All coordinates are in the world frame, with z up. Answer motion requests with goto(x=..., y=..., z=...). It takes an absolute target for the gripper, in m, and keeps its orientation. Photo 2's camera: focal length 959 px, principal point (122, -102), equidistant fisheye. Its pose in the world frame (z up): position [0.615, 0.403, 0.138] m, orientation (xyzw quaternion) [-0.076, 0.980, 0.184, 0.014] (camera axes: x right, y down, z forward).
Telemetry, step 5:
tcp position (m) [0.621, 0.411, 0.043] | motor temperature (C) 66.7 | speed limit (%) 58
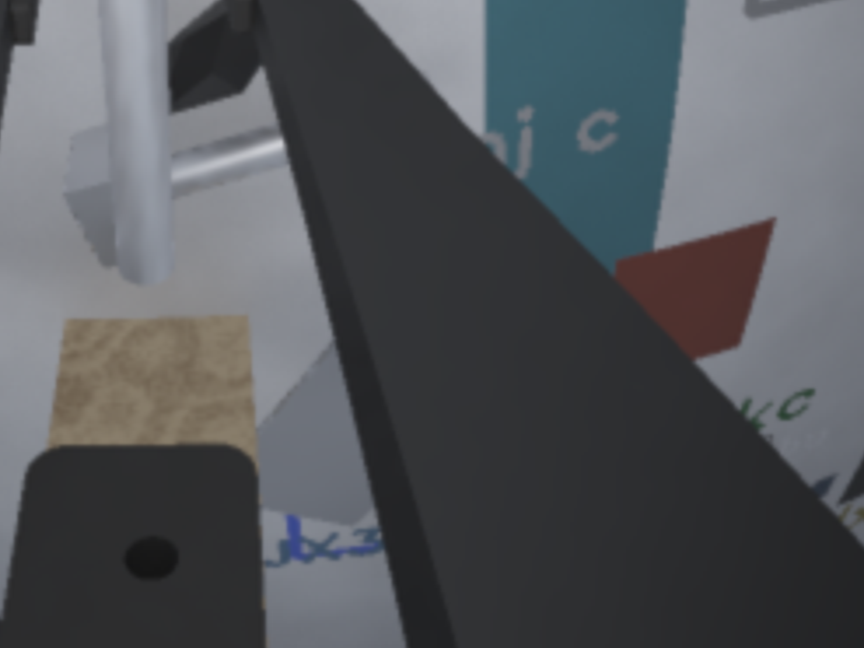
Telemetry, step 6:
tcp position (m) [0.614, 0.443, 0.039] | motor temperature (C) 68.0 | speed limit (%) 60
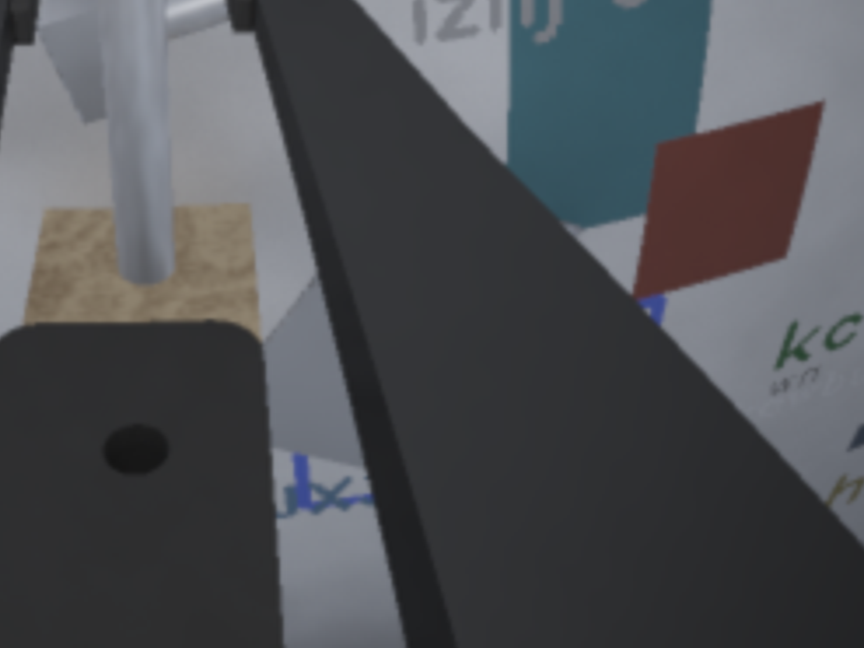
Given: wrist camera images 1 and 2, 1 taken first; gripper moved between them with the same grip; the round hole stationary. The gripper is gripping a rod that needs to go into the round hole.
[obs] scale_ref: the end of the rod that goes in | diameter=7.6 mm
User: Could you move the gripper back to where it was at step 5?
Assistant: goto(x=0.621, y=0.411, z=0.043)
